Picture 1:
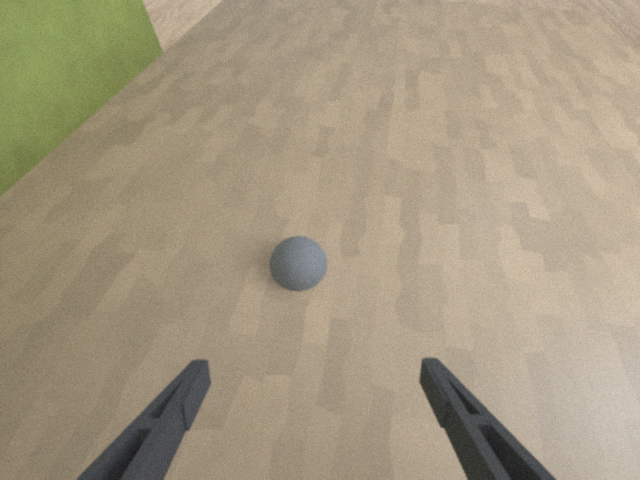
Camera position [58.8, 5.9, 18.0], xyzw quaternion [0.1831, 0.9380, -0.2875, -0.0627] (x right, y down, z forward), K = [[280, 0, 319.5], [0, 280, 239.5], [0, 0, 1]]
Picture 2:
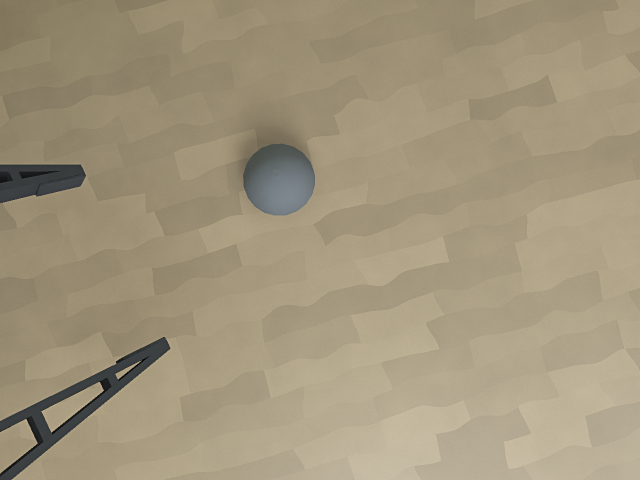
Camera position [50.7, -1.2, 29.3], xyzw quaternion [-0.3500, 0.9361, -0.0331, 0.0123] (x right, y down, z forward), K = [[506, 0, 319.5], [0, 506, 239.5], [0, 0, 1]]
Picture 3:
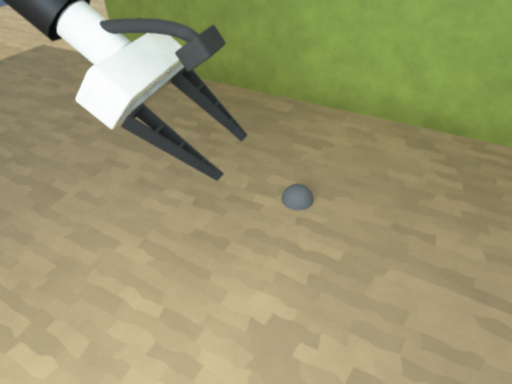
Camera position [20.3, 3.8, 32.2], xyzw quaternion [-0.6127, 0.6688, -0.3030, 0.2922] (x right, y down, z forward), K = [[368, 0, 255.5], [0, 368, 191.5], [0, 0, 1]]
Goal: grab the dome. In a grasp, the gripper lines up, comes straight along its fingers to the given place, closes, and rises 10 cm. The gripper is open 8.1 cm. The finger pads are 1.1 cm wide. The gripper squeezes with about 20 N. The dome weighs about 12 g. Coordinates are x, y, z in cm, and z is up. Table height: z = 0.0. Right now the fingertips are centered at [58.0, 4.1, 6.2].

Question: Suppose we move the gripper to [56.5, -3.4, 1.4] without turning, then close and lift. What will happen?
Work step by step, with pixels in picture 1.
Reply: Open fingertips: [236, 261] and [355, 261]
Their height above the table: 1.4 cm
Way in: clear.
The fingers overlap it by 0.8 cm from their tips.
They meet a corner or a slope.
That's too steep for friction to hold.
Answer: It slips out of the fingers as they lift.

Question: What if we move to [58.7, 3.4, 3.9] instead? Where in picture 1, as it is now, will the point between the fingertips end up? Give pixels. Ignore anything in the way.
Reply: [297, 369]

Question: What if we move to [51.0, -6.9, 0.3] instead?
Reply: [345, 212]

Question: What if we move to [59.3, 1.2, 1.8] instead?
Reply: [276, 341]

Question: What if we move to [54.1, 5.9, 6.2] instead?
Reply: [427, 373]
